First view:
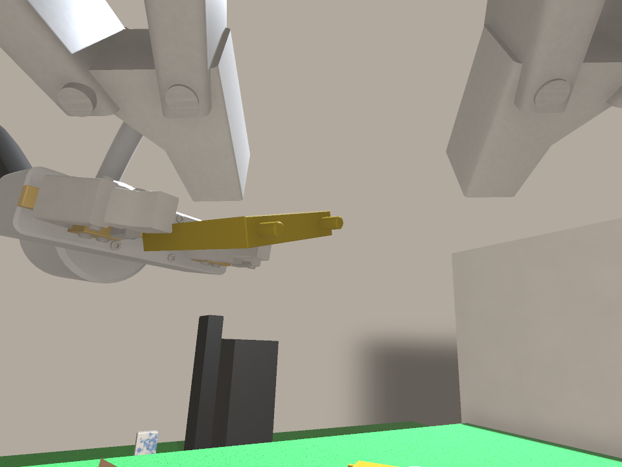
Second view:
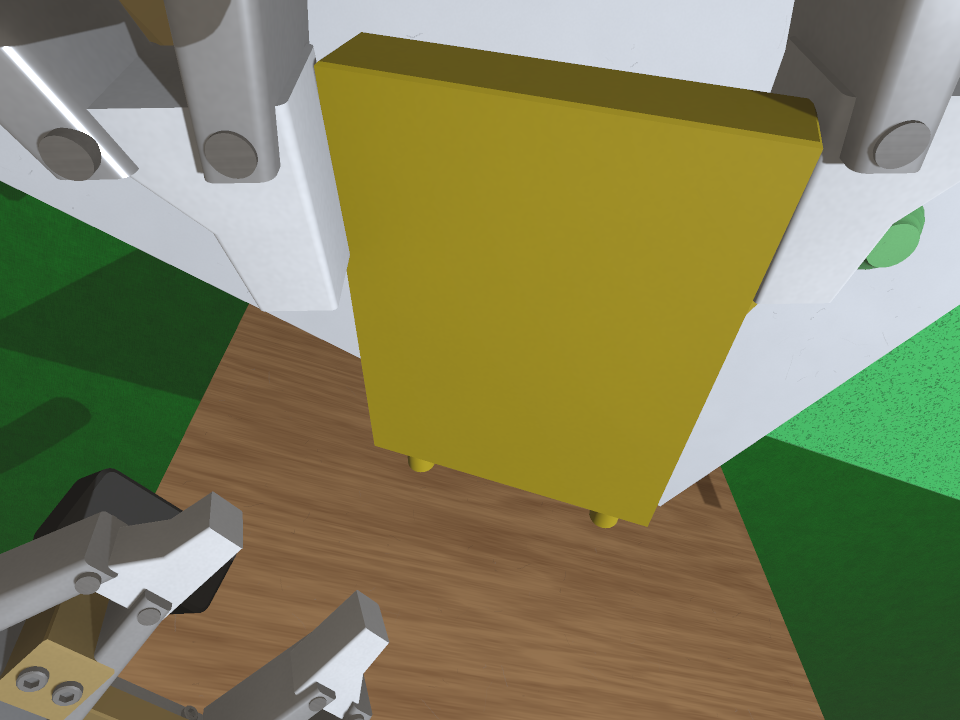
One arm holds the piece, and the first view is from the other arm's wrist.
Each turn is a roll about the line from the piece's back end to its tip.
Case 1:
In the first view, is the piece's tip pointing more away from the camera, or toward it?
Toward
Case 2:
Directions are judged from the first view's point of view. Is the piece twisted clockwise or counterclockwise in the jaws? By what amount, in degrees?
Counterclockwise, 19°
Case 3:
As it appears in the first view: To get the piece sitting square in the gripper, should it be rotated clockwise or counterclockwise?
Clockwise
